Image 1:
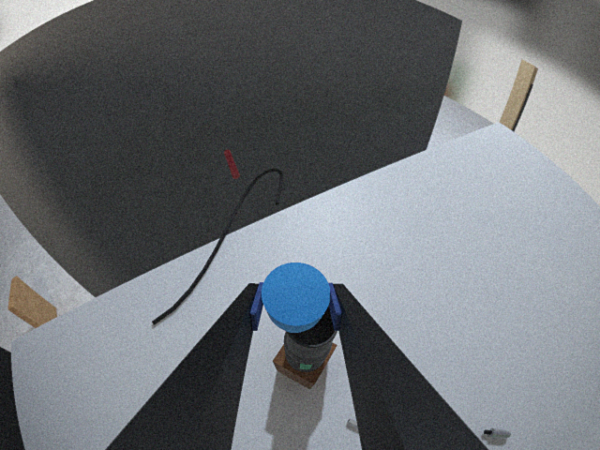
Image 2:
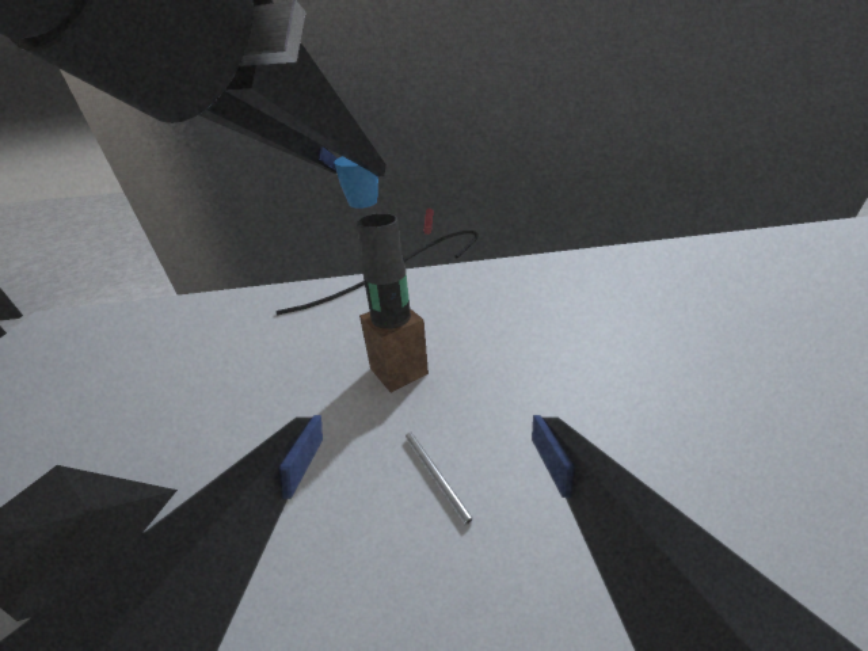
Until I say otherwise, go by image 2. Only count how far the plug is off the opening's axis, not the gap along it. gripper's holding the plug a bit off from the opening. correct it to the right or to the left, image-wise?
to the right

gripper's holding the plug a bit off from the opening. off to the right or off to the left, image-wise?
to the left

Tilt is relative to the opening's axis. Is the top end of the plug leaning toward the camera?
Yes

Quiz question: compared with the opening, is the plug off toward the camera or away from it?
Away from it
